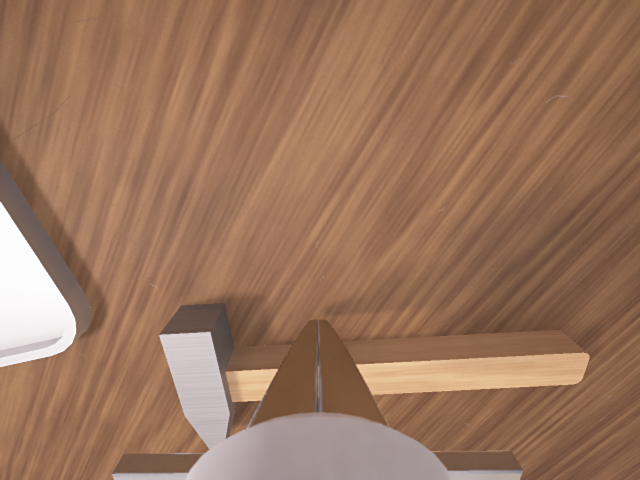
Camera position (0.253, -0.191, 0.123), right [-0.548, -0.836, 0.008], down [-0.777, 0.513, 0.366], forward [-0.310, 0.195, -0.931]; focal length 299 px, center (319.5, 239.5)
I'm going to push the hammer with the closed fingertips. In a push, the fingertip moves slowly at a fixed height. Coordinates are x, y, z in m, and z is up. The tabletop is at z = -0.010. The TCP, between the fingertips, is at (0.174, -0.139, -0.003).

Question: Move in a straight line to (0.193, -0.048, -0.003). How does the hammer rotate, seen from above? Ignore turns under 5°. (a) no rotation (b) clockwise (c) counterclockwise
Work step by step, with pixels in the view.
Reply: The push goes from (318, 323) to (160, 375).
In the view, it goes mostly left.
The center of mass is at (232, 373). Projected to the push's height, it's at (234, 367).
The push's line passes above the center of mass.
Pushing left, above the center of mass, turns it counterclockwise.
Answer: c

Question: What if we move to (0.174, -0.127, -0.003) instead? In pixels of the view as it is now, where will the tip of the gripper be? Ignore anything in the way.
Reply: (298, 333)

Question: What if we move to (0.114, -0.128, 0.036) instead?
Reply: (370, 477)

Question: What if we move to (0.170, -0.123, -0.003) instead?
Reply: (296, 342)

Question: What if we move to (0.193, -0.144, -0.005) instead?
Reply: (305, 289)
